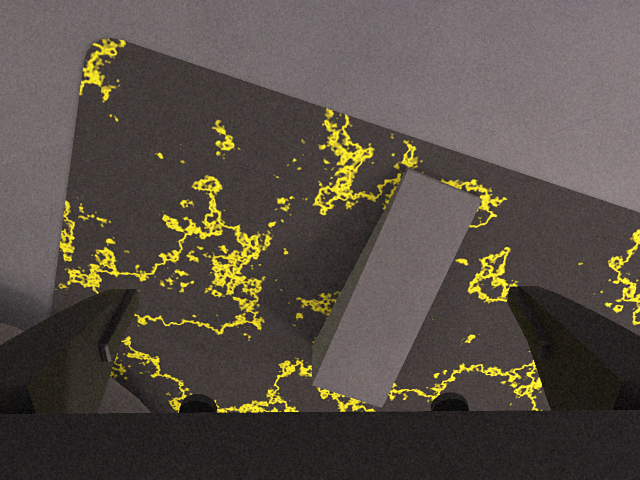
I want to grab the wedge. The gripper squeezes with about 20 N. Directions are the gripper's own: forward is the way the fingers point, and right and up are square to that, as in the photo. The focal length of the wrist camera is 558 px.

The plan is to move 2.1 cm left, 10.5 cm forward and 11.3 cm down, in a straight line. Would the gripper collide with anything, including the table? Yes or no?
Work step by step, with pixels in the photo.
Path of the gripper's tip: [322, 294] to [279, 370]
Height above the table: 11.6 cm to 1.1 cm
After 13.8 cm, a finger hits the wedge at [373, 369].
Answer: Yes

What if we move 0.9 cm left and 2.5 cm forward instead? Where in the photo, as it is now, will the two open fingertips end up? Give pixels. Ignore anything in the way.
[132, 243] and [445, 240]

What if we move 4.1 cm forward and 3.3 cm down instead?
[193, 311] and [453, 309]
